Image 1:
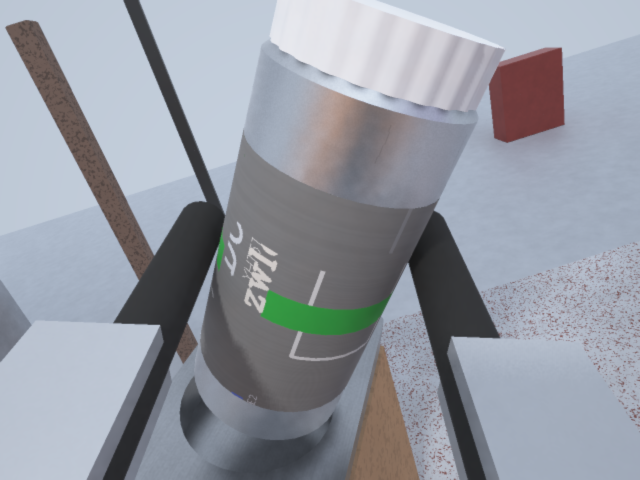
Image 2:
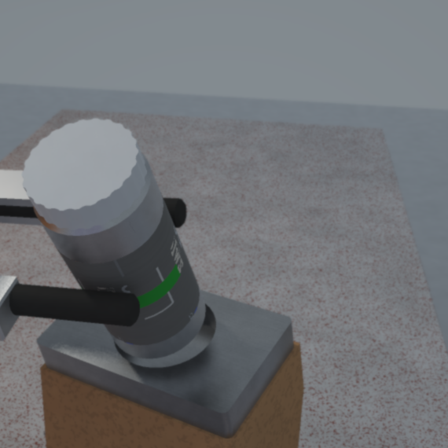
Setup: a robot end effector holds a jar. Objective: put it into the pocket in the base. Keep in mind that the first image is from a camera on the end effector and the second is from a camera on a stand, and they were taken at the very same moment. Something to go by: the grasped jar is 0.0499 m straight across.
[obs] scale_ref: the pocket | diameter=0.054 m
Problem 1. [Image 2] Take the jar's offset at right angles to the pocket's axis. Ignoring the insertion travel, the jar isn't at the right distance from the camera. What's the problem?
It's too close to the camera.
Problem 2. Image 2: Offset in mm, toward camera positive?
3 mm
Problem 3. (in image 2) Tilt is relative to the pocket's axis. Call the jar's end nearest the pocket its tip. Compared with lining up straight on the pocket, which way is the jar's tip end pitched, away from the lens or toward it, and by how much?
Away from the lens, 13°
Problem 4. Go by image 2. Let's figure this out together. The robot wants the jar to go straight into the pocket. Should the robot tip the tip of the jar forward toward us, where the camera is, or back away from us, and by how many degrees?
Forward toward us, 13 degrees.
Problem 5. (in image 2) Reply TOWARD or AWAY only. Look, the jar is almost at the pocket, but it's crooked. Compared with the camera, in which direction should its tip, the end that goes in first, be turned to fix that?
TOWARD
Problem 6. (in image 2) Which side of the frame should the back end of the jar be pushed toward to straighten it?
Right
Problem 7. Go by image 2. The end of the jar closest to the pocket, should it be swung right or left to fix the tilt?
It should be swung left.
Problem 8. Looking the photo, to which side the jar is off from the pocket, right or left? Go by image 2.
Left
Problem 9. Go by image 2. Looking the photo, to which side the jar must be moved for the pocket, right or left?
Right
